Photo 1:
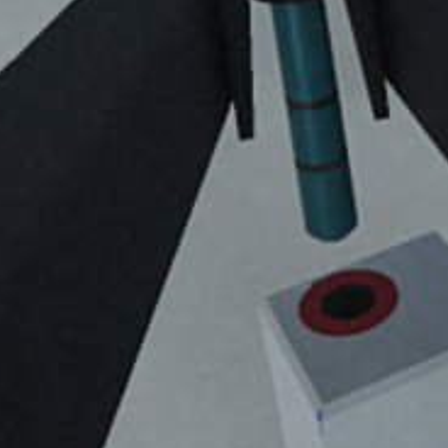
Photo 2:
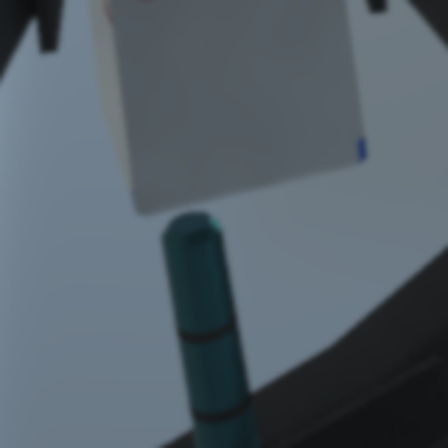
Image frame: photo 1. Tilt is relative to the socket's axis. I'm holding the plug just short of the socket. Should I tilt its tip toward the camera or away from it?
Toward the camera.

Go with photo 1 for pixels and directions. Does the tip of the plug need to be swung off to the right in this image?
Yes.

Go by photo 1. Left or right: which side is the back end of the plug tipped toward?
Right

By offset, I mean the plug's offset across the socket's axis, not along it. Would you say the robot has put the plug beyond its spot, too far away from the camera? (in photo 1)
Yes

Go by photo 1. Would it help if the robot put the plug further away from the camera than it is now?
No

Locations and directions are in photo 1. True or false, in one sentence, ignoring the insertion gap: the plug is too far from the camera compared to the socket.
True, it is too far from the camera.
